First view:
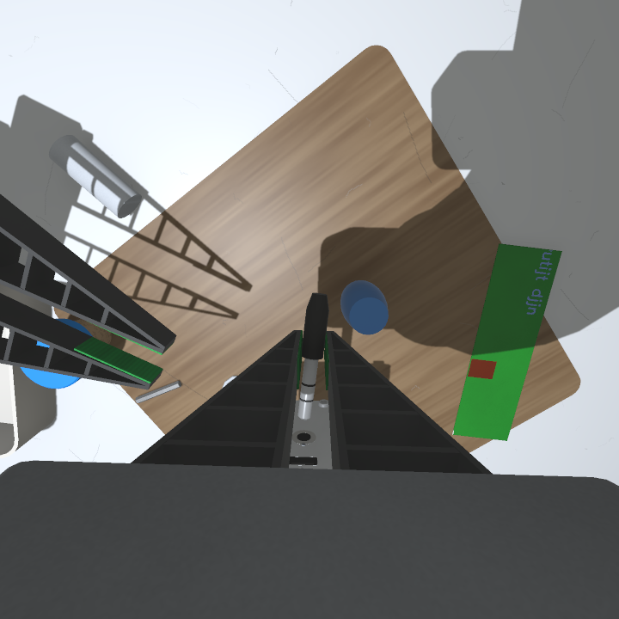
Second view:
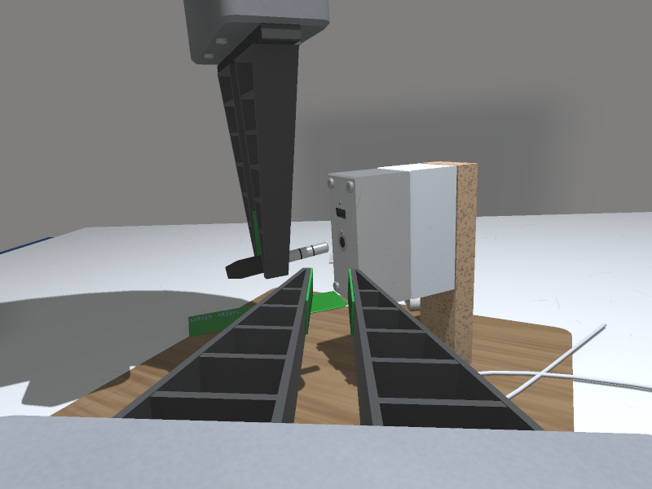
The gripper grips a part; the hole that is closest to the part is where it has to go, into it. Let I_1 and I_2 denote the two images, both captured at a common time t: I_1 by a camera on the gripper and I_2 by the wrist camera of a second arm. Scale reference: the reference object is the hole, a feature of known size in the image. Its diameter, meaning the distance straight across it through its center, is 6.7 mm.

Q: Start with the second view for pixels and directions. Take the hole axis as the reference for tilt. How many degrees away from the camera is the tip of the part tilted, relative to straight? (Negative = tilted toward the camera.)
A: -7°
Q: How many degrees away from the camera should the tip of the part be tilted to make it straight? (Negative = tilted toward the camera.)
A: 7°
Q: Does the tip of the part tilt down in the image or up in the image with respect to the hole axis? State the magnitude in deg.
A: up, 5°
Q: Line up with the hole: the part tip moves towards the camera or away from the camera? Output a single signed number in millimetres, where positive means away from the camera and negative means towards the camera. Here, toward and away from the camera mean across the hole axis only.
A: -0.3
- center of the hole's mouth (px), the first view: (303, 437)
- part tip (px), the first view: (304, 417)
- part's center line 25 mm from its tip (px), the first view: (310, 366)
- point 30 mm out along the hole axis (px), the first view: (305, 378)
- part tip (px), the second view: (327, 246)
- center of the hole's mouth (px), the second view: (342, 242)
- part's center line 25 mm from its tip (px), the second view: (286, 257)
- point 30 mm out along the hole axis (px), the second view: (294, 250)
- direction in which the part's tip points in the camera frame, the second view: [0.93, -0.24, 0.26]
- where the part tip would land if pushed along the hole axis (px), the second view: (342, 244)
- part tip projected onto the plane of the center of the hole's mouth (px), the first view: (303, 435)
